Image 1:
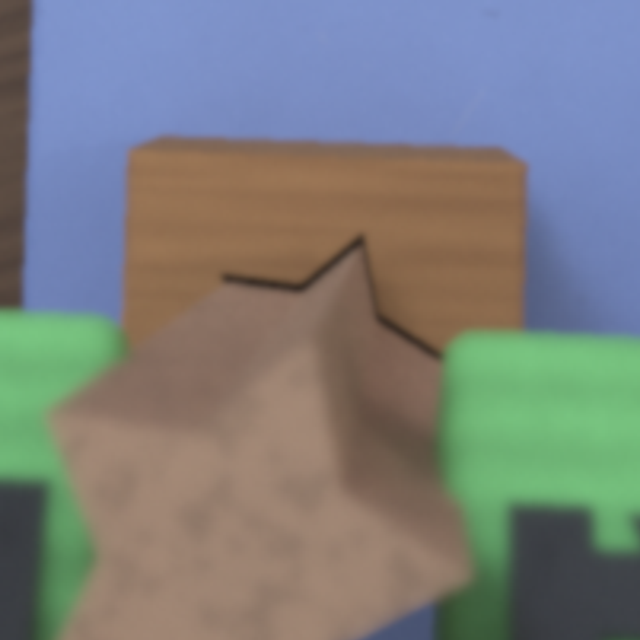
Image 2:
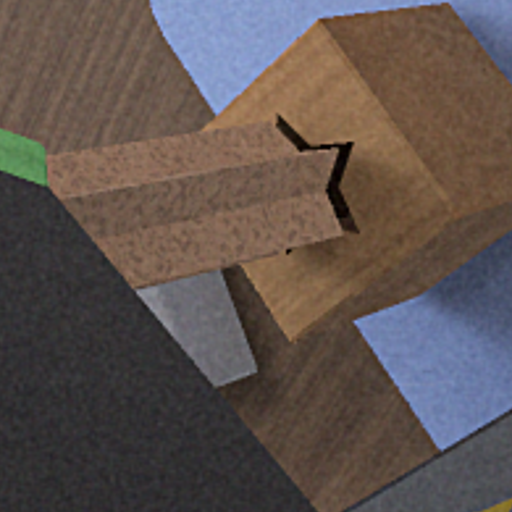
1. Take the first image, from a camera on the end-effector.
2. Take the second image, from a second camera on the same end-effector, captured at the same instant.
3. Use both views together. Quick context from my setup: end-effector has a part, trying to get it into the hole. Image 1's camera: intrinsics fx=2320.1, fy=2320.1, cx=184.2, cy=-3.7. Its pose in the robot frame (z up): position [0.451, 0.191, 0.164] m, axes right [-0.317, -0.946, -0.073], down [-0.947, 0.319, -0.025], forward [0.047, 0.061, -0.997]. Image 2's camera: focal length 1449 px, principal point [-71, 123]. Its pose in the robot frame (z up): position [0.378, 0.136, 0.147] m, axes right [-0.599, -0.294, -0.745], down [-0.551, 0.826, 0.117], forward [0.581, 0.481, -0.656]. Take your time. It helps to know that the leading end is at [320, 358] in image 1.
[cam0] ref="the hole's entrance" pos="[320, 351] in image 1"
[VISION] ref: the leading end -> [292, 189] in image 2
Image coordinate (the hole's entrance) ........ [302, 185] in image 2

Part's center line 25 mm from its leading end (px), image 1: [300, 405]
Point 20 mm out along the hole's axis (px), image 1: [314, 402]
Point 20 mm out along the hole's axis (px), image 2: [171, 218]
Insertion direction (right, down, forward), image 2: [0.75, -0.12, 0.66]
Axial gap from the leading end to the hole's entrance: 1.9 mm
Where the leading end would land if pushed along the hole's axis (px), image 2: [303, 186]
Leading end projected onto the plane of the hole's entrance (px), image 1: [321, 353]

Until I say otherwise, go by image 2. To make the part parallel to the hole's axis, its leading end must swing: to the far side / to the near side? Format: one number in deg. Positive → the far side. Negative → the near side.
2

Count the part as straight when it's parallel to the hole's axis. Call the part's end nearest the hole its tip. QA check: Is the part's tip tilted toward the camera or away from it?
The tip is tilted 2° toward the camera.

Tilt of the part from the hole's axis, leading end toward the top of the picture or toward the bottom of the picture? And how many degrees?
2 degrees down

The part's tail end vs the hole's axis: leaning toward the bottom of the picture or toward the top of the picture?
Up

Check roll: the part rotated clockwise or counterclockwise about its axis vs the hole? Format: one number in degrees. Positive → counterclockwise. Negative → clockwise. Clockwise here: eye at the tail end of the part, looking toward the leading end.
0

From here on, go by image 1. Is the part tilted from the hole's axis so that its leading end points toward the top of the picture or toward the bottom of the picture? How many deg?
2 degrees down
